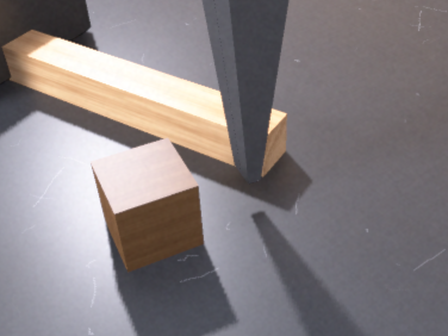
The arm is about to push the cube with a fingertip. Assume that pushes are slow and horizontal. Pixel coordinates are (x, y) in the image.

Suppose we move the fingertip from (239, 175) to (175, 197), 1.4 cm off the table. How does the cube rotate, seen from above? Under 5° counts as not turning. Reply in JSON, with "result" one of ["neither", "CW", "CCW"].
{"result": "neither"}
